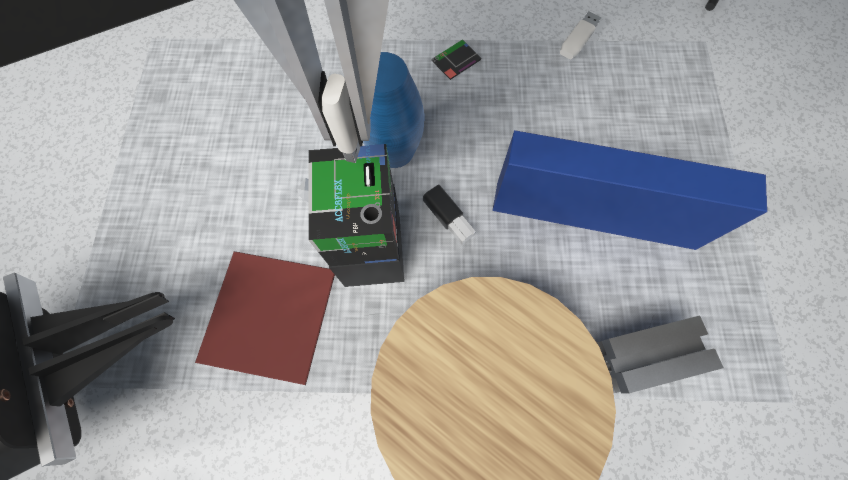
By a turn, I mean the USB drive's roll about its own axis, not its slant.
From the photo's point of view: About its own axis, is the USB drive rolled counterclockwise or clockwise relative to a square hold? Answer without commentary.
clockwise
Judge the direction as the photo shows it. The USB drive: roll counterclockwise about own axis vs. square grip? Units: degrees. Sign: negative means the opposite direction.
-14
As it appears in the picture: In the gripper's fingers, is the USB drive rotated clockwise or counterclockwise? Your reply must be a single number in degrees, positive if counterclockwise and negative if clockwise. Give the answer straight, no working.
-14
